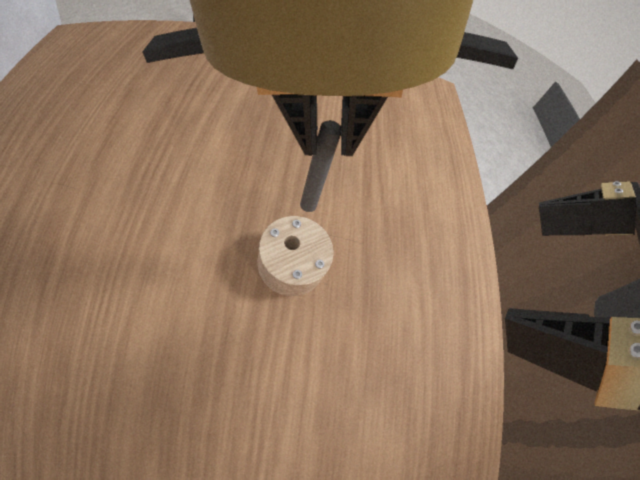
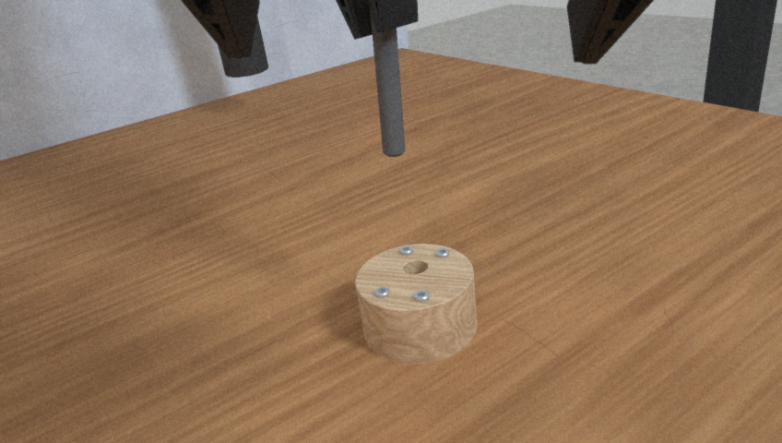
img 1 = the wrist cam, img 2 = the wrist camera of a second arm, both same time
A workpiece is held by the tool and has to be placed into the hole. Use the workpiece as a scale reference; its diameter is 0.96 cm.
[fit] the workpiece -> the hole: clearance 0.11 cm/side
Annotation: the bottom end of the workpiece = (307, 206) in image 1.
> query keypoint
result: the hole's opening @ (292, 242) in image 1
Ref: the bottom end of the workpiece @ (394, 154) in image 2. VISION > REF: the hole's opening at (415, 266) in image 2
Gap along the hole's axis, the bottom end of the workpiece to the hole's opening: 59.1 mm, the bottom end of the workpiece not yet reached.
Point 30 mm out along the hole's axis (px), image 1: (298, 223)
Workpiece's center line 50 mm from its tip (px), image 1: (327, 142)
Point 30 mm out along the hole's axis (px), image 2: (408, 210)
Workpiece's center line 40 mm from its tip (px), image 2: (386, 57)
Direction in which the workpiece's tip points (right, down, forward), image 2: [0.08, 0.90, 0.42]
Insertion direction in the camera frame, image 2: [0.12, 0.87, 0.47]
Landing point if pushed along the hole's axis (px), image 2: (409, 271)
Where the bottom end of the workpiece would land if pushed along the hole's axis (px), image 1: (293, 248)
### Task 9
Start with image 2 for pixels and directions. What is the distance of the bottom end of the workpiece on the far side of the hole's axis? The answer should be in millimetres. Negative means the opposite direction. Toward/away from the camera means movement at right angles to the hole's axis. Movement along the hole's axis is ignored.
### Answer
-3.6
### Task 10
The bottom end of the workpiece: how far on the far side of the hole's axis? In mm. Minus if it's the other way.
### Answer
-3.6
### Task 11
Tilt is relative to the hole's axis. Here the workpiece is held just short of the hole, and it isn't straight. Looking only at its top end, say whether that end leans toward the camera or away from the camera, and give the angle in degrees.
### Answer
Away from the camera, 3°
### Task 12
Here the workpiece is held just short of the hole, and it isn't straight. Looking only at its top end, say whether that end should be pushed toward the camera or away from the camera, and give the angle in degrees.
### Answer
Toward the camera, 3°
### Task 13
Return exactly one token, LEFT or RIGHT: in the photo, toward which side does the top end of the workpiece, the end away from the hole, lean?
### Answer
RIGHT
